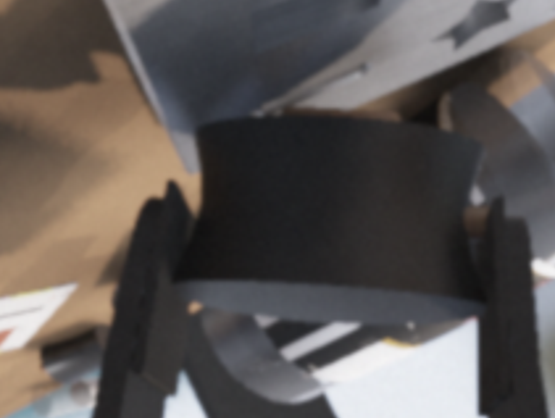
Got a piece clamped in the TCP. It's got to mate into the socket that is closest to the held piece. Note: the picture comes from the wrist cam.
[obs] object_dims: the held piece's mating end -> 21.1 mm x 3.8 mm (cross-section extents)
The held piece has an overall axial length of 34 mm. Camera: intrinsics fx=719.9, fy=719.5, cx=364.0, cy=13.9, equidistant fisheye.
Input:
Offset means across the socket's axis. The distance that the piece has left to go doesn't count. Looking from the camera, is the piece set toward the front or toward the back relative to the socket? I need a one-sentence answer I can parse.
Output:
It is set toward the front.
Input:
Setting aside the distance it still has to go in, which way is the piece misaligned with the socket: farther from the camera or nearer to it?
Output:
Nearer
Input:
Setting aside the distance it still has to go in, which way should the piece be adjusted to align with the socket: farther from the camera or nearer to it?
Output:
Farther
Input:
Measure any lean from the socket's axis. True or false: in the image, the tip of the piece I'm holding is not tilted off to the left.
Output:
True
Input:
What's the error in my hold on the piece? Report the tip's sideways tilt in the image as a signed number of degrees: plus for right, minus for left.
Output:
27°
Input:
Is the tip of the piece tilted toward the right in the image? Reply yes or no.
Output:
yes
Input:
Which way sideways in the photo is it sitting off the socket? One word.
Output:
right
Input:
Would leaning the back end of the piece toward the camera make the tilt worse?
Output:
Yes
